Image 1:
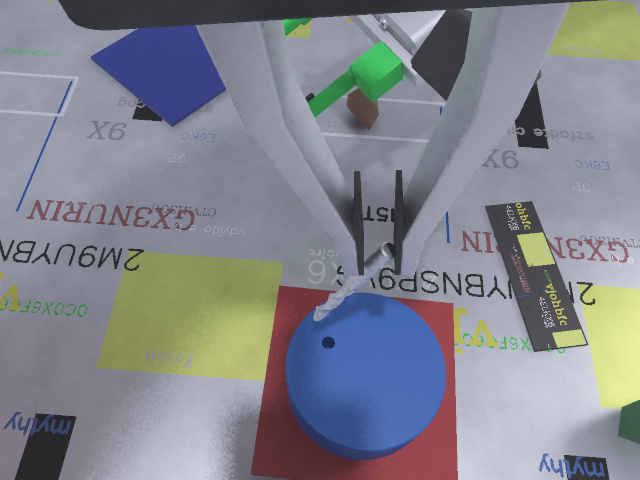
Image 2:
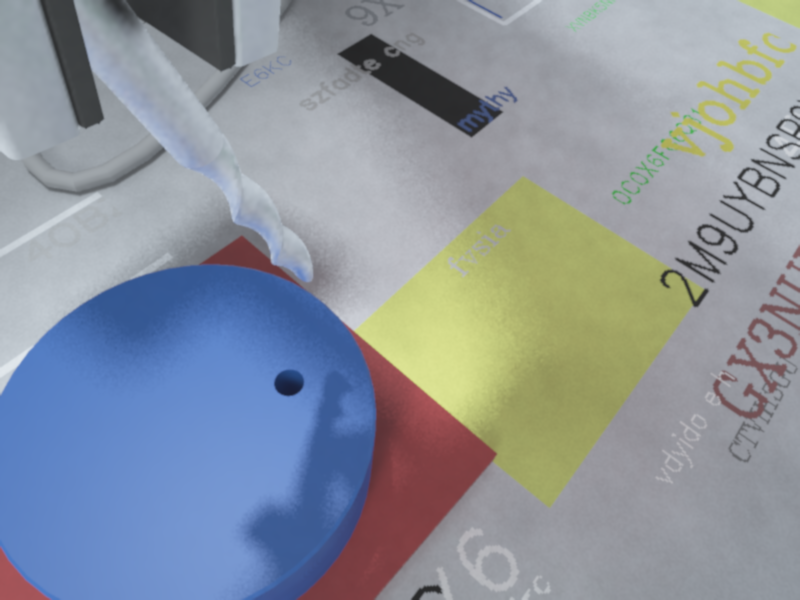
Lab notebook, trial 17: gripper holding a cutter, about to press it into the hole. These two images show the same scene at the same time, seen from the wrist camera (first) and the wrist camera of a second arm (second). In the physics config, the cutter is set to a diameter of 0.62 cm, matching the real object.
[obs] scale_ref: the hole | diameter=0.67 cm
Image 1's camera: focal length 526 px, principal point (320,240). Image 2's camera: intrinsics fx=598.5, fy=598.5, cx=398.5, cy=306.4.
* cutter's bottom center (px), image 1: (316,315)
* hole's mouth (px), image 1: (328,342)
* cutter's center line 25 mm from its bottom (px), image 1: (338,295)
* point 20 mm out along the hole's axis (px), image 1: (329,329)
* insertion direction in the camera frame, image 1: [-0.02, 0.49, 0.87]
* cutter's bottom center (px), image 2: (301,269)
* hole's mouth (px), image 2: (289,382)
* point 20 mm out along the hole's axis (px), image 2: (281,338)
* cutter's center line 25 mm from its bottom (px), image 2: (246,203)
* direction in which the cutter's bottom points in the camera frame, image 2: [0.15, 0.31, 0.94]
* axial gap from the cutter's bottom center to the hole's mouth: 36.5 mm
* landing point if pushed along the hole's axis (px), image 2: (311,363)
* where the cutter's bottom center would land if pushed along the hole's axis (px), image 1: (315,341)

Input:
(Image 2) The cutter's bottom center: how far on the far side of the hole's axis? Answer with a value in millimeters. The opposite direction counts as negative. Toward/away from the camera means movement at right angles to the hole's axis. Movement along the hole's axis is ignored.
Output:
3.8

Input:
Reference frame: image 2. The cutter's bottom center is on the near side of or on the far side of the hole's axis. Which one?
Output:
far side

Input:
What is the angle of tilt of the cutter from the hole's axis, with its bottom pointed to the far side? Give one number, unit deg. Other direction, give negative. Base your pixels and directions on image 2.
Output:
12

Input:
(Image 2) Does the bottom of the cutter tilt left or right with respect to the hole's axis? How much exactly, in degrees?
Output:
16° right

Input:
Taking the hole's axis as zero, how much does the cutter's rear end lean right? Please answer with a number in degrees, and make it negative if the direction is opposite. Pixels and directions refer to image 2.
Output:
-16
